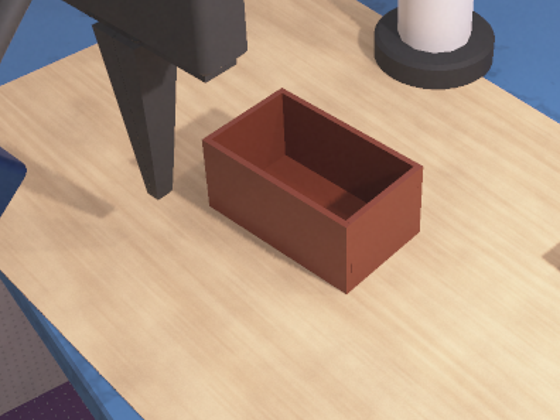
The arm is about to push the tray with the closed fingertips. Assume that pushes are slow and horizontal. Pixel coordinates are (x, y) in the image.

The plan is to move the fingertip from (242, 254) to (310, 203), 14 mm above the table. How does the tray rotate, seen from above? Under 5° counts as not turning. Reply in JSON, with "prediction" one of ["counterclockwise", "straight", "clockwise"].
{"prediction": "straight"}
